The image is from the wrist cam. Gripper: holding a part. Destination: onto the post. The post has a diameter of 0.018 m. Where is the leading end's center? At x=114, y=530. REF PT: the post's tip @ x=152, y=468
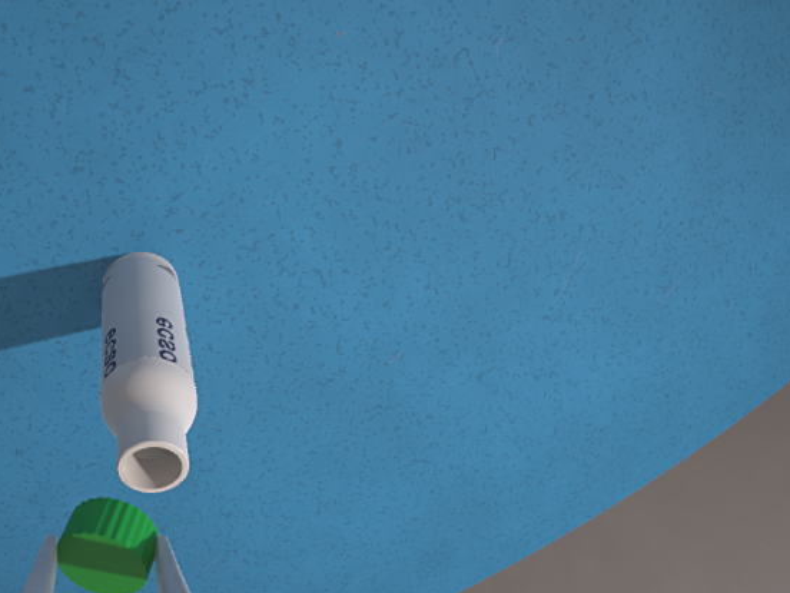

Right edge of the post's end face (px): x=189, y=467
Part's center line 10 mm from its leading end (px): x=102, y=561

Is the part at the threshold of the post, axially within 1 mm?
No
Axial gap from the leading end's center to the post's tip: 1.3 cm
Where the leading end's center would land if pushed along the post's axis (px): x=114, y=491
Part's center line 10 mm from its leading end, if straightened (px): x=114, y=563

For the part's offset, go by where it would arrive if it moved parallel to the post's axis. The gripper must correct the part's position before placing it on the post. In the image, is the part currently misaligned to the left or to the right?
To the left

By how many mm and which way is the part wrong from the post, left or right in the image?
10 mm left

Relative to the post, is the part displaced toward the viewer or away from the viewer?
Away from the viewer

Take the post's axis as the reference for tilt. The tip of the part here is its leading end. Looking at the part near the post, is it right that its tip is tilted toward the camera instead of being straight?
No

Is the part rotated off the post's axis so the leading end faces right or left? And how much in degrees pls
Right, 16°

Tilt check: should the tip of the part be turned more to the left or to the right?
left
